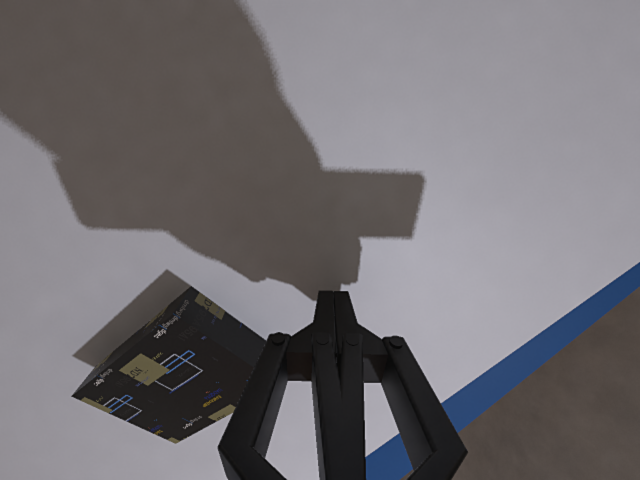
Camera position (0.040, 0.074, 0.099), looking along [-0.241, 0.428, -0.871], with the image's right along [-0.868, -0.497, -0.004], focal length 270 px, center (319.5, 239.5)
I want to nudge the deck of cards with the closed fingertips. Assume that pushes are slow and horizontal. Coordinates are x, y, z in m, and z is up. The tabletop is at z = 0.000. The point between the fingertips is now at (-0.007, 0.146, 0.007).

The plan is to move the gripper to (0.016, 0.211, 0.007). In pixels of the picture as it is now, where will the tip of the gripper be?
(232, 367)

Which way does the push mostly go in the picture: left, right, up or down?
left

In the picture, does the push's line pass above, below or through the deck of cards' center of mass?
Below it

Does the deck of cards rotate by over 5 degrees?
Yes.
